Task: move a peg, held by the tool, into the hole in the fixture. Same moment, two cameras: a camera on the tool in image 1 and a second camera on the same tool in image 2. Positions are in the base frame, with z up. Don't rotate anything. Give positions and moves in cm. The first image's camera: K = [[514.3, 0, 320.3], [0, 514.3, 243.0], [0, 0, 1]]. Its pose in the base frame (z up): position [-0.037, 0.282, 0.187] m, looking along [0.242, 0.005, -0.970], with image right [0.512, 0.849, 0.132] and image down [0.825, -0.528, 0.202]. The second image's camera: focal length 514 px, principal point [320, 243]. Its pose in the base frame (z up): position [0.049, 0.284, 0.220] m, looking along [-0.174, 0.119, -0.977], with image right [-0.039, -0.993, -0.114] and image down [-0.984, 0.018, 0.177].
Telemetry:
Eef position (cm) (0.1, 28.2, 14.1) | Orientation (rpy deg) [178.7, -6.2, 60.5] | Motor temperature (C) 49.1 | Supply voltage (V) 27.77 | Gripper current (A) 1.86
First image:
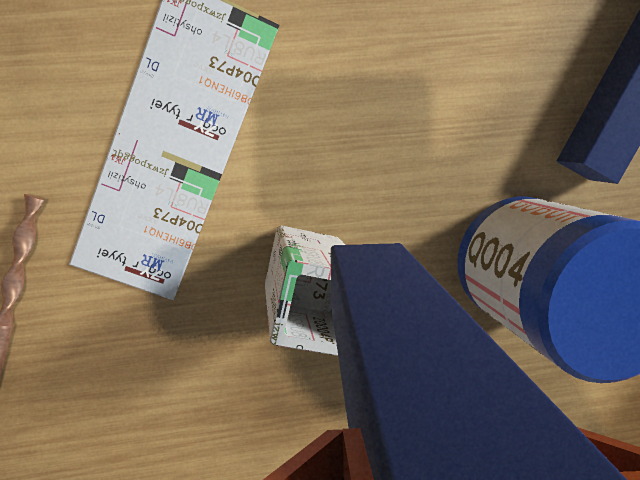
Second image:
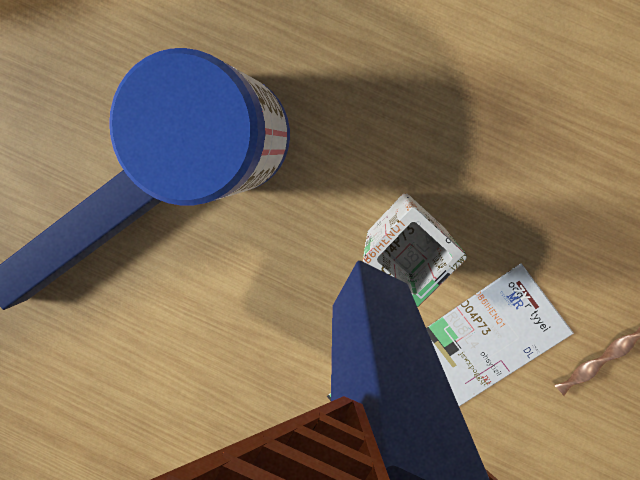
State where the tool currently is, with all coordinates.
(0.1, 28.2, 14.1)

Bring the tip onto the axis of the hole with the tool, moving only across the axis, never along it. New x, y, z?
(0.9, 26.8, 14.1)

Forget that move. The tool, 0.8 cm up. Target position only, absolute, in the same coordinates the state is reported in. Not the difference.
(0.1, 28.2, 14.9)
